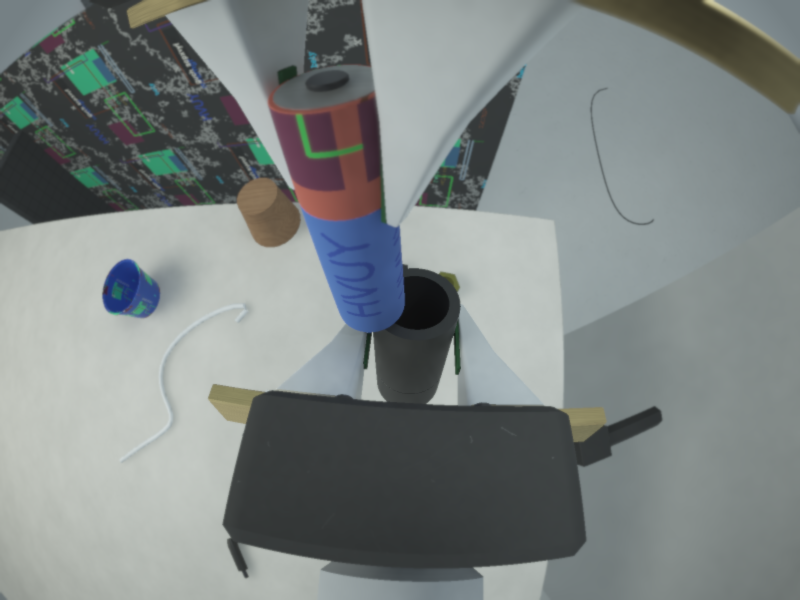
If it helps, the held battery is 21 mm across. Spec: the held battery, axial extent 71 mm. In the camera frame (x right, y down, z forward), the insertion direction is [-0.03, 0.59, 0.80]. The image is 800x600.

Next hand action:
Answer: Tilt the held battery's rear end 4° to the right and 5° further from the camera, pivoting on its tip. Shift the held battery 14.1 mm to the right and 1.9 mm further from the camera. Then push it straight in.
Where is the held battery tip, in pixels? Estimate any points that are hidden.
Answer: [371, 302]
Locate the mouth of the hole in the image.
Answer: [415, 301]
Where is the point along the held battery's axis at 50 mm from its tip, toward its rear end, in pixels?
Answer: [344, 173]
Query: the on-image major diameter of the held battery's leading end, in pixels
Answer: 66 px
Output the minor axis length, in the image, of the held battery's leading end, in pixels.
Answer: 56 px
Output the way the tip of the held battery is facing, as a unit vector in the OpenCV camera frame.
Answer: [0.04, 0.52, 0.86]
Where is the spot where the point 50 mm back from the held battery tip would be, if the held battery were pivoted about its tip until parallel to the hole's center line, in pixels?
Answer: [363, 160]
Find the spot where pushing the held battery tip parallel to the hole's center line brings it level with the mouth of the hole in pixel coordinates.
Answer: [371, 305]
